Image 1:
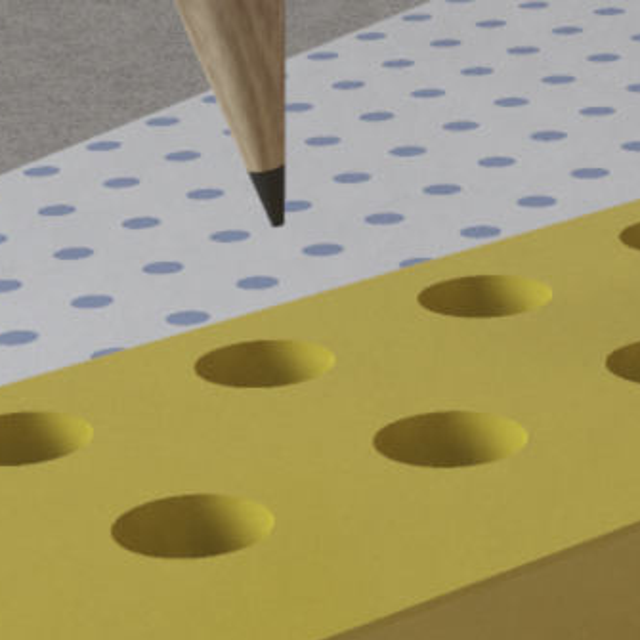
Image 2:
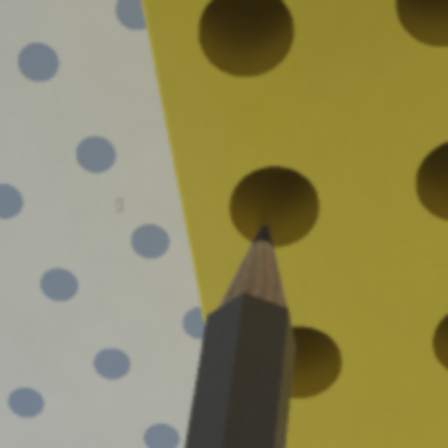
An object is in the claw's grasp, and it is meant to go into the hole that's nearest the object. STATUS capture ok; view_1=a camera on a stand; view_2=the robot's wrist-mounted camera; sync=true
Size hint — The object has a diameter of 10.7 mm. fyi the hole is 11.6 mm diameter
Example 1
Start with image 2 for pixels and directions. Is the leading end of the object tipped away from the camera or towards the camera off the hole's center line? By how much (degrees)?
7° towards
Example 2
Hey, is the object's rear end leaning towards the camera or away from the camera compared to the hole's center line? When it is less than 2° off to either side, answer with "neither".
Away
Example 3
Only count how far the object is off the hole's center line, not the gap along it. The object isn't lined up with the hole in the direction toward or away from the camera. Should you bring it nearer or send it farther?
Farther
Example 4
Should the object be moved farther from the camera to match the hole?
Yes
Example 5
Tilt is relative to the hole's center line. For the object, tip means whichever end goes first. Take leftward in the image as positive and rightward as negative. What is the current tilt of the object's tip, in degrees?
-4°
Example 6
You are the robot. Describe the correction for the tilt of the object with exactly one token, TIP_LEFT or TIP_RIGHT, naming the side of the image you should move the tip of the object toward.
TIP_LEFT
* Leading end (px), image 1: x=278, y=225
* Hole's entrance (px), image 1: x=264, y=363
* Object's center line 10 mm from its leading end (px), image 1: x=253, y=105
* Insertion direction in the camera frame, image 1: [0.07, 0.91, 0.40]
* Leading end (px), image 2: x=264, y=228
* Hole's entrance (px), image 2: x=274, y=207
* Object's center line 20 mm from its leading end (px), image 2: x=251, y=329
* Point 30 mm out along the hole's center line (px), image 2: x=275, y=327
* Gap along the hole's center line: 11 mm
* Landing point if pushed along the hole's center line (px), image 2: x=264, y=188
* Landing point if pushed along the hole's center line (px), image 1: x=285, y=352
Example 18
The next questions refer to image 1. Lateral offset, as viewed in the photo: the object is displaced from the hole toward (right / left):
Right
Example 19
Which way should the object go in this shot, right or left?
It should go left.
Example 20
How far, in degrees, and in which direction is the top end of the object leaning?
8° to the left
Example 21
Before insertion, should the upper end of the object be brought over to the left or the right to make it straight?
right
